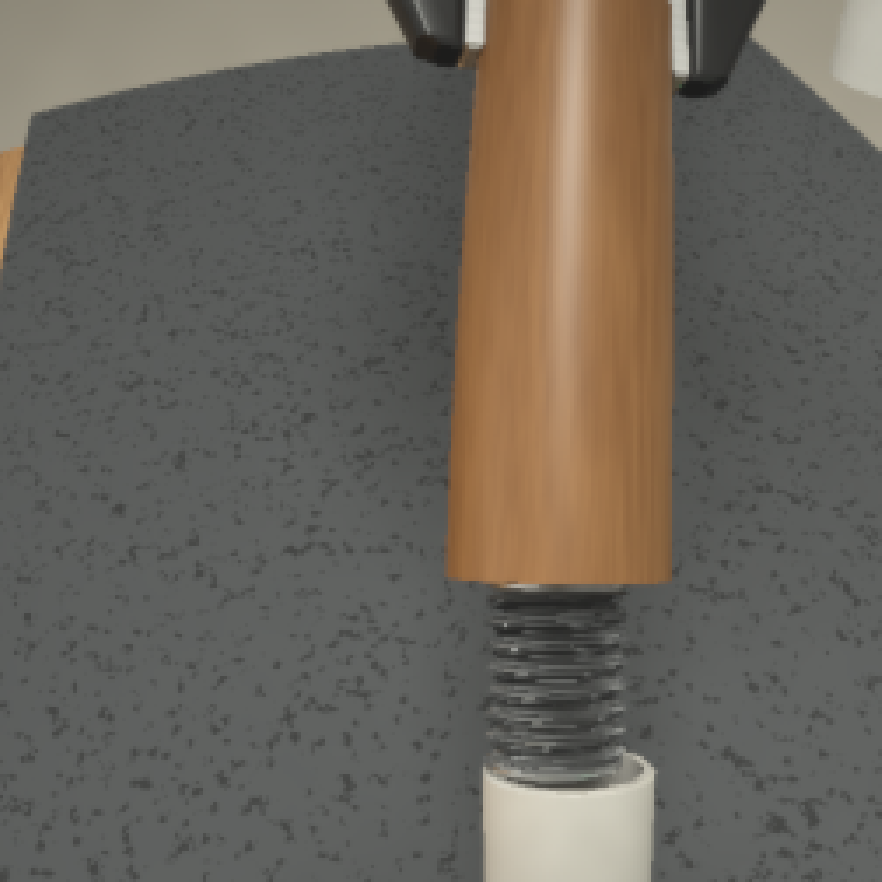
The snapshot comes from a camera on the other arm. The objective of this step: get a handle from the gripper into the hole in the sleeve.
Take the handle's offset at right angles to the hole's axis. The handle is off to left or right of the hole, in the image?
Left
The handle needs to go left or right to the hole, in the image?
Right
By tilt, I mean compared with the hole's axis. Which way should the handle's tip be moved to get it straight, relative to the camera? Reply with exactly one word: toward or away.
away
